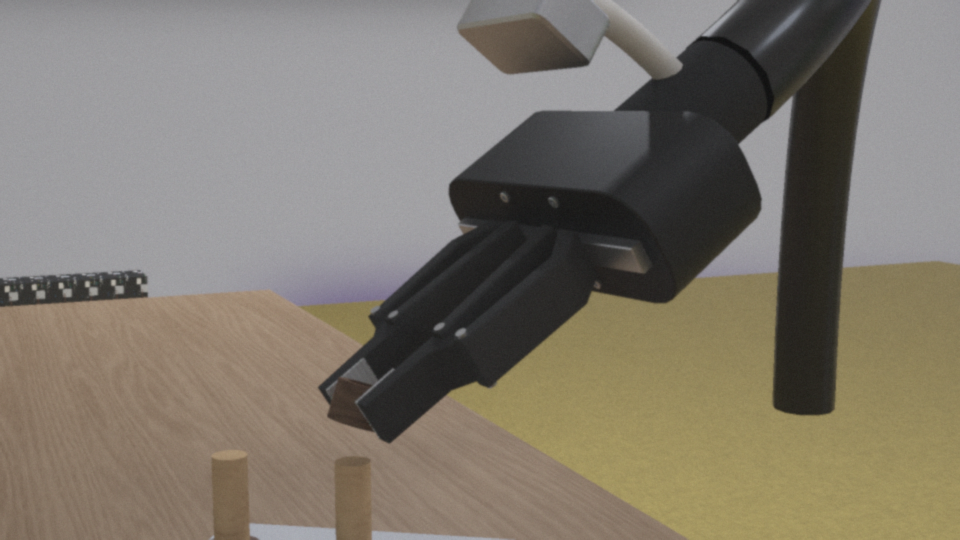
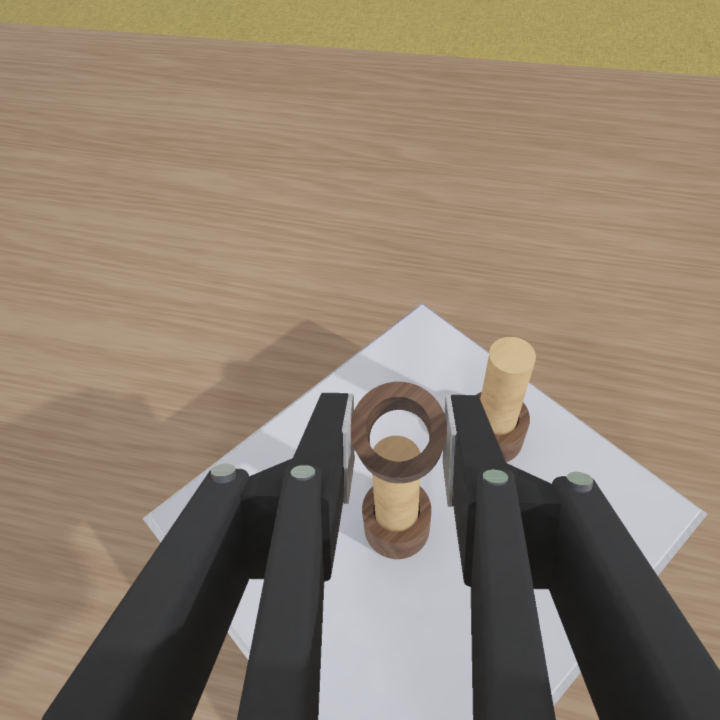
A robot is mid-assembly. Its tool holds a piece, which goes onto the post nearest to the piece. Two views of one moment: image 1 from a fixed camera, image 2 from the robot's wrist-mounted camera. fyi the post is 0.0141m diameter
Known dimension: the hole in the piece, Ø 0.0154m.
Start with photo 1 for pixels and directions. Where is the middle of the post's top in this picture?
[352, 461]
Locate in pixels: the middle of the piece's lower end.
[354, 424]
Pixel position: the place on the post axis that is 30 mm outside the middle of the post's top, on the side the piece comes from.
[351, 385]
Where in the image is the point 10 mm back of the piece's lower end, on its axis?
[362, 399]
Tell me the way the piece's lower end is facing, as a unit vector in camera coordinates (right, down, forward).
[-0.28, 0.96, -0.05]
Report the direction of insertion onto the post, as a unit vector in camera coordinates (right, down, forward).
[0.00, 0.99, 0.14]
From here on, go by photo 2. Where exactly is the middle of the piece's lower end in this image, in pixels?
[399, 439]
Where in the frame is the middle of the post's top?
[396, 457]
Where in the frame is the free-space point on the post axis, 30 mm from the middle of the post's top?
[395, 400]
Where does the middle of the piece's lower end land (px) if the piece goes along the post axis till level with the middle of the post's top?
[399, 463]
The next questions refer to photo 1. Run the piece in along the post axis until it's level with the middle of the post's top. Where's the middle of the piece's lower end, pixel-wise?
[355, 459]
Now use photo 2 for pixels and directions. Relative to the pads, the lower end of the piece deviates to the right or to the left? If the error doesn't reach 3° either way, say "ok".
ok
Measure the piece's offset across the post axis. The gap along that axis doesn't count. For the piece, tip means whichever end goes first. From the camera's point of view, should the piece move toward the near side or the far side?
Toward the far side.
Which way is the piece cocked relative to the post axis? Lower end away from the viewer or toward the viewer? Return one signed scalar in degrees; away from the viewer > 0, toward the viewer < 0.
20
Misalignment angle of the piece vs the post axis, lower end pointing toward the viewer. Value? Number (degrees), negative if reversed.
-20
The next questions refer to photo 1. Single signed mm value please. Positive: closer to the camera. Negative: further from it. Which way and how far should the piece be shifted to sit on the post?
1.7
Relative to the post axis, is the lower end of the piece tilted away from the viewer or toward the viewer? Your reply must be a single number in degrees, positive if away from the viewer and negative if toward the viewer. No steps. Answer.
-9
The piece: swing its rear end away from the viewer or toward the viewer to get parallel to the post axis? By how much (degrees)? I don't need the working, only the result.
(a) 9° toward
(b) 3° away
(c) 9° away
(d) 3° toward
a
